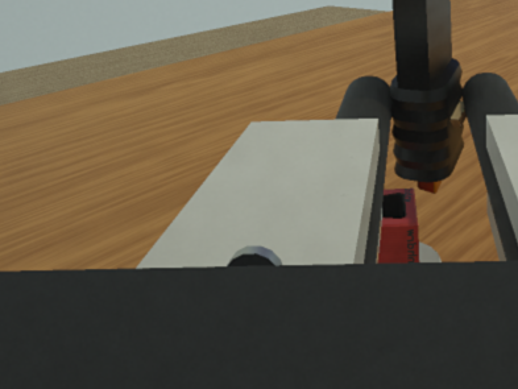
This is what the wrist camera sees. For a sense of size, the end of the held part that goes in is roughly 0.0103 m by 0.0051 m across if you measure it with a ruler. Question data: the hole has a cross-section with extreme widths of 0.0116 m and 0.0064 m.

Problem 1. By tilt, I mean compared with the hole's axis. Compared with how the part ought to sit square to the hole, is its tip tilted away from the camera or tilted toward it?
Away from the camera
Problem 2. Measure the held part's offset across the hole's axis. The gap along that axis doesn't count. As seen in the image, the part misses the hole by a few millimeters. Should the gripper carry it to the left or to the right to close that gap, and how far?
To the left, 10 mm
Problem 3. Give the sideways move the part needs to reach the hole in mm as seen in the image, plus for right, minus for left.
-10 mm
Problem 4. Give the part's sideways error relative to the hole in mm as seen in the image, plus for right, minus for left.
+10 mm
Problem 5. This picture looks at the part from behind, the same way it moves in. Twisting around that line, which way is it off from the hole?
Clockwise.
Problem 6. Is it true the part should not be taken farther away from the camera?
Yes
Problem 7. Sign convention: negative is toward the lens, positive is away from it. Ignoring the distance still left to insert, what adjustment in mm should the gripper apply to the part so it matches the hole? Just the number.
-5
